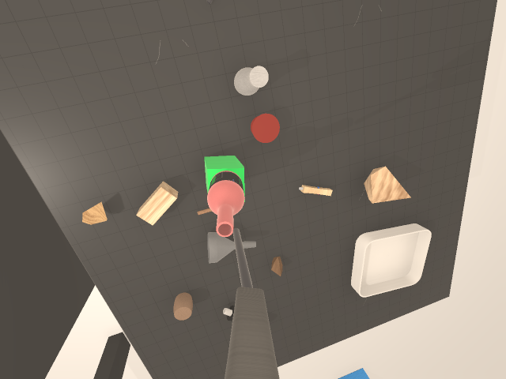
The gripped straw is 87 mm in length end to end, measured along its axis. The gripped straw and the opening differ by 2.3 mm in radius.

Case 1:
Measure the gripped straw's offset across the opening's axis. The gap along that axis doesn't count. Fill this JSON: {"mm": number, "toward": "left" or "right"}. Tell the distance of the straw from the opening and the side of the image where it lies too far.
{"mm": 7.5, "toward": "right"}
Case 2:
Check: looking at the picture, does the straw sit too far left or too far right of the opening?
Too far right
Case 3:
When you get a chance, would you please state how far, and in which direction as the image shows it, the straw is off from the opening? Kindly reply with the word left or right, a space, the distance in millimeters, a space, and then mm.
right 7.5 mm
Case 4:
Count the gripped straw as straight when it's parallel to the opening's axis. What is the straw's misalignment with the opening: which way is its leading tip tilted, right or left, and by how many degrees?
Left, 3 degrees
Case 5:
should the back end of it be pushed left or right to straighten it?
left
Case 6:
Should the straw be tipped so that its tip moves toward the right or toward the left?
Its tip should move toward the right.
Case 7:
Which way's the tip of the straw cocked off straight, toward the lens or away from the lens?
Away
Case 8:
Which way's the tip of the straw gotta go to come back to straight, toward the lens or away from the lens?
Toward
